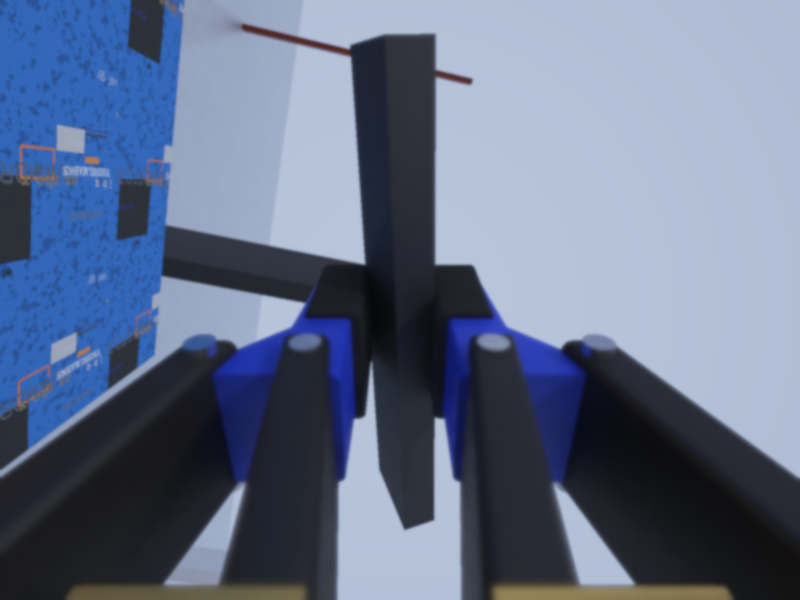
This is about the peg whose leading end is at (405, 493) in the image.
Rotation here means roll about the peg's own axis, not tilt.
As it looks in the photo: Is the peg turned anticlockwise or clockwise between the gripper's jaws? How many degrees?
anticlockwise, 19°
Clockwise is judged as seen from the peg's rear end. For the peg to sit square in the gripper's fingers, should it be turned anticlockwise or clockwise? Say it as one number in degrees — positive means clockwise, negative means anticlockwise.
19
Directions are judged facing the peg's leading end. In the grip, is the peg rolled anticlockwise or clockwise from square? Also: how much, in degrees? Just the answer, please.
clockwise, 19°
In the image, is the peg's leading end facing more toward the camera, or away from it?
away
